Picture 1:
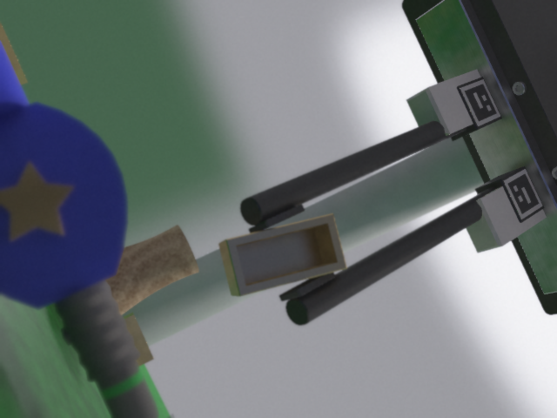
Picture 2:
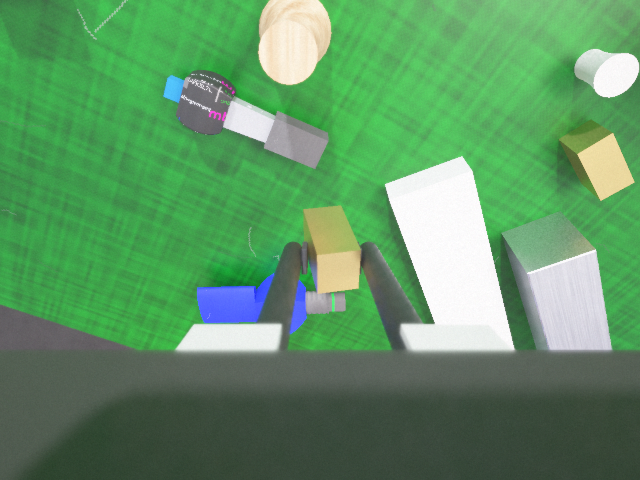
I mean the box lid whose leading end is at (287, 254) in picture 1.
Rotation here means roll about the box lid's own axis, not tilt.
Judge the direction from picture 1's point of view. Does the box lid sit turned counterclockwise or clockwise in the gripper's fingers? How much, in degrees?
11° clockwise

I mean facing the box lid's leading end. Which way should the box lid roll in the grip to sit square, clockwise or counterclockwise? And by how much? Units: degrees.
11° counterclockwise

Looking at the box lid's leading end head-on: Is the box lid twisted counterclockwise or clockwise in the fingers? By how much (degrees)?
11° clockwise
